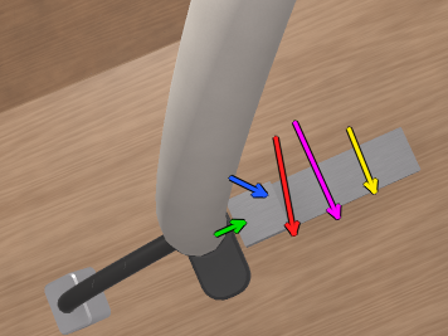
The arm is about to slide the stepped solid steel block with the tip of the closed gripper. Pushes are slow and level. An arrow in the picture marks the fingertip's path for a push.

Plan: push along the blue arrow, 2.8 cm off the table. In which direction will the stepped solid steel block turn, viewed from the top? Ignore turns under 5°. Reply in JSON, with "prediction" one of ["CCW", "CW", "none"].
{"prediction": "CCW"}
